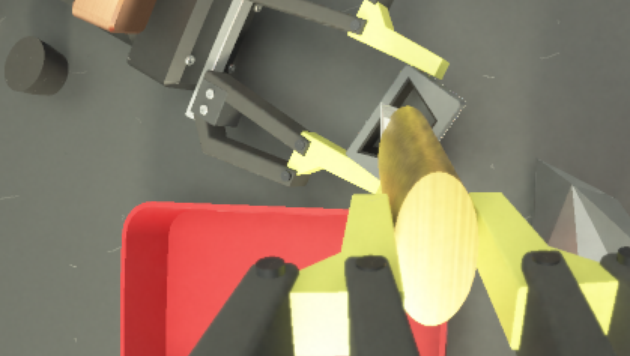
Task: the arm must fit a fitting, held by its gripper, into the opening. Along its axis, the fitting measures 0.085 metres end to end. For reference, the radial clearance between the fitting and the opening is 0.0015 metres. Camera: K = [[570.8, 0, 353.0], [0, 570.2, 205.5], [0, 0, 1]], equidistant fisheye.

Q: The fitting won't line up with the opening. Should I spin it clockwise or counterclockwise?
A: Spin it 34° clockwise.
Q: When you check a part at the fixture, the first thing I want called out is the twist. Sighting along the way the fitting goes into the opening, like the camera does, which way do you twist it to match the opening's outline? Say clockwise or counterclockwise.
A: clockwise
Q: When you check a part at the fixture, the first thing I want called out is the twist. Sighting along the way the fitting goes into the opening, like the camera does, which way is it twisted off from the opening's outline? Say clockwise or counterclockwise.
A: counterclockwise
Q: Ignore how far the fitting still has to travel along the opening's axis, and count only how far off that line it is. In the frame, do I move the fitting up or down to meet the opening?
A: up
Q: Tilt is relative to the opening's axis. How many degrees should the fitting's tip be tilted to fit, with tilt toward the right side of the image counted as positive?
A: 16°
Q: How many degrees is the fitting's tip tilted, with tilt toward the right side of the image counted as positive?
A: -16°
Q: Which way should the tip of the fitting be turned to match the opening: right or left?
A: Right
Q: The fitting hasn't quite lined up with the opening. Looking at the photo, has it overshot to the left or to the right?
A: It has overshot to the right.
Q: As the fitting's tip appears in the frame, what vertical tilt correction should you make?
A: Tip tilted down
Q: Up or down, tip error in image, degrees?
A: Up 10°
